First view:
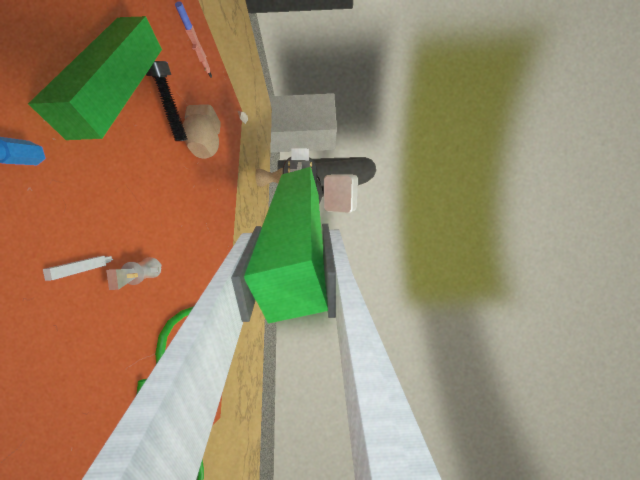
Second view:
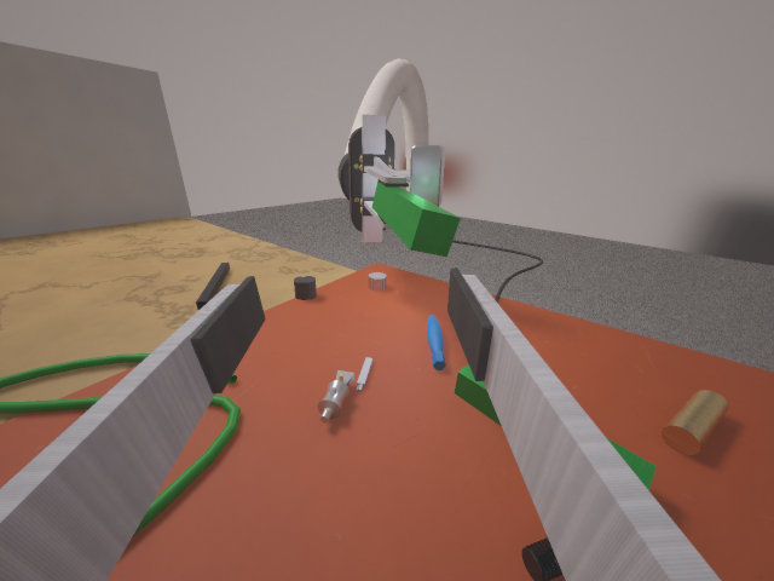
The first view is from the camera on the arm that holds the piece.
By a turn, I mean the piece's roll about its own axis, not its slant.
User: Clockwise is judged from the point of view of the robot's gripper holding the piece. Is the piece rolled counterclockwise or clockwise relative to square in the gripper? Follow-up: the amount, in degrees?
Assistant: 12.8 degrees counterclockwise

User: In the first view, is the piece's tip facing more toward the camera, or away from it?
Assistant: Away

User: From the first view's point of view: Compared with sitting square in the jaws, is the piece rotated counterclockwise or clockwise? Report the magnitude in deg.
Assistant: 12.8 degrees counterclockwise

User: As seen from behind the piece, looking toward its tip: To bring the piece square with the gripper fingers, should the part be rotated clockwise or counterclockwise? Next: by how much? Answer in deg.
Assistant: 12.8 degrees clockwise

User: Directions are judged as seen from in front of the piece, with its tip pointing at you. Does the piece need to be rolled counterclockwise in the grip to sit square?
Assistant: Yes
